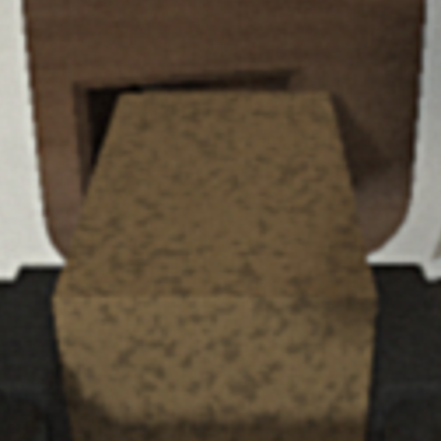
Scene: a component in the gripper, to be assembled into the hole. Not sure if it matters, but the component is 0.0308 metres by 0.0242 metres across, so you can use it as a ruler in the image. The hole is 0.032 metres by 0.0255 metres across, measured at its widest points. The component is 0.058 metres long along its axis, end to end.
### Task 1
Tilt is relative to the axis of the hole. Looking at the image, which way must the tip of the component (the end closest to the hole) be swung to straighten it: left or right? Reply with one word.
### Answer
left
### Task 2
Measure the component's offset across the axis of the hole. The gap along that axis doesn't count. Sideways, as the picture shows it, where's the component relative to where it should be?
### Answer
Too far right
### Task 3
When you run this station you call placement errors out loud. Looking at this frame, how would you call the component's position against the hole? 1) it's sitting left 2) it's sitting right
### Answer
2
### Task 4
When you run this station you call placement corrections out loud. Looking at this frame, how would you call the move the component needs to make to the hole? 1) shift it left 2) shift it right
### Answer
1
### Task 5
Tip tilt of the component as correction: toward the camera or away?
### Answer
As correction, the tip should be tilted 3° toward the camera.
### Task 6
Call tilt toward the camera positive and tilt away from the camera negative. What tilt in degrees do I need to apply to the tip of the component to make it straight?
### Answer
+3°
